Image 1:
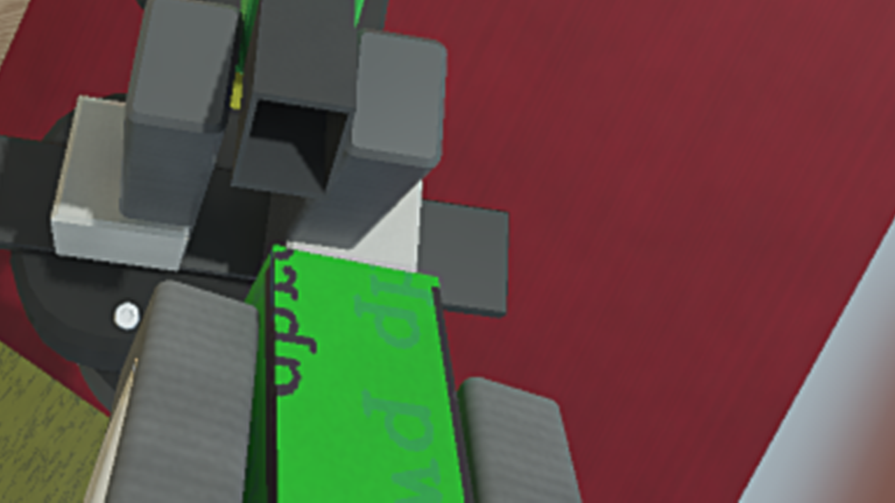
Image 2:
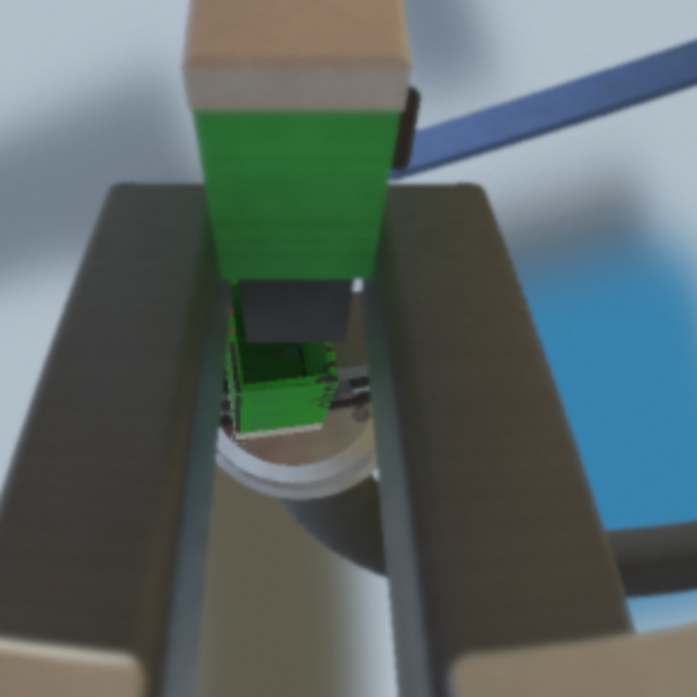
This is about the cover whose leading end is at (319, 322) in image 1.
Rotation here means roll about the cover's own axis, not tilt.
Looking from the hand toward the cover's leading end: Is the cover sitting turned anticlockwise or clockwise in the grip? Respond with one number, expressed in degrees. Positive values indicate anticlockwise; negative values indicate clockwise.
-0.5
